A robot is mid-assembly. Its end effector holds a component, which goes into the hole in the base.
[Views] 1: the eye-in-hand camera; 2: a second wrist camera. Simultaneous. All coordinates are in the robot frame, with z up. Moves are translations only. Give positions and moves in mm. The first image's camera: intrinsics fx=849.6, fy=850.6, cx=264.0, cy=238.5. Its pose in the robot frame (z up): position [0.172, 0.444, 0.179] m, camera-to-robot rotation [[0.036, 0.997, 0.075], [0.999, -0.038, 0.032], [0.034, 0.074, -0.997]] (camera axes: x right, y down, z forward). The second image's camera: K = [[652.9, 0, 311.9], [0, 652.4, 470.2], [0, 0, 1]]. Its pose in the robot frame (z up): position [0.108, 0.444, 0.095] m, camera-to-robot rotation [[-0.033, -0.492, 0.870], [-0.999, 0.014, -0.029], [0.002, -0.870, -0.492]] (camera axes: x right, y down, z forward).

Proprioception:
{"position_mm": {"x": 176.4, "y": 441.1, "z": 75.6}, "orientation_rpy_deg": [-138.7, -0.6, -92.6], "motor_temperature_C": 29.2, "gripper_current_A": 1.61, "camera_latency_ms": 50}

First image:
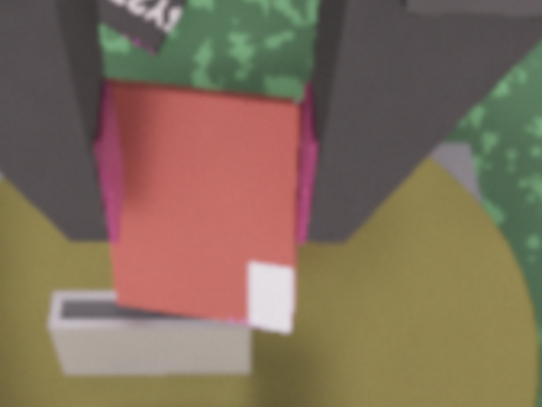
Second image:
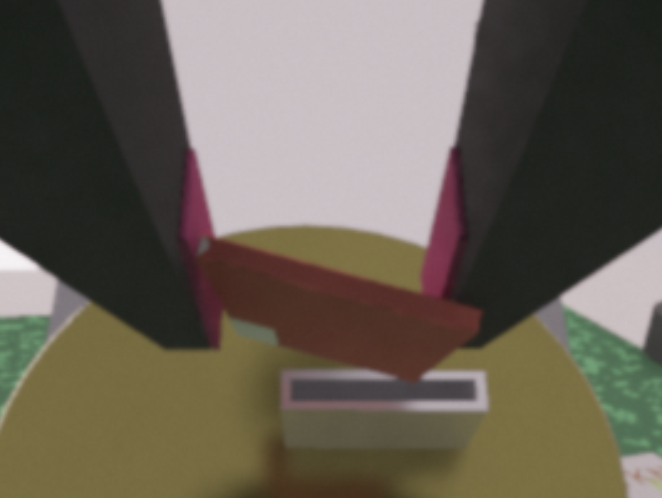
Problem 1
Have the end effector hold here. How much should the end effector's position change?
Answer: {"x": 0.0, "y": 0.0, "z": 0.0}

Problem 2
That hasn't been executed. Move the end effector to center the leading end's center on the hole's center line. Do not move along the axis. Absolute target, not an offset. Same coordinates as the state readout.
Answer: {"x": 173.5, "y": 433.7, "z": 73.4}
